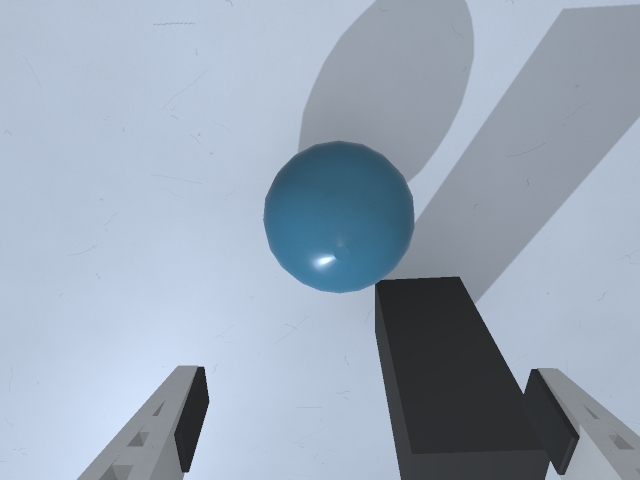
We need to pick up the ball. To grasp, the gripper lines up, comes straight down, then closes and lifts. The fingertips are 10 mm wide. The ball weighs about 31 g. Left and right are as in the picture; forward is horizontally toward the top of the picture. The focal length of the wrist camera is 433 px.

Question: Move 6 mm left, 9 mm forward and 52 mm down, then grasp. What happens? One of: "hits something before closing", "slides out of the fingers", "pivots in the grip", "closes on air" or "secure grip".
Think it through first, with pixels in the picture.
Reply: Open fingertips: (224, 233) and (438, 235)
Their height above the table: 28 mm
Way in: clear.
The fingers overlap it by 18 mm from their tips.
Width at the pads: 44 mm
Once gripped, the pads press on it about 10° from head-on.
Weight: about 31 g
Center of mass: (338, 217), 3 mm horizontally from the middle of where it's gripped
The pads can hold that.
Answer: secure grip
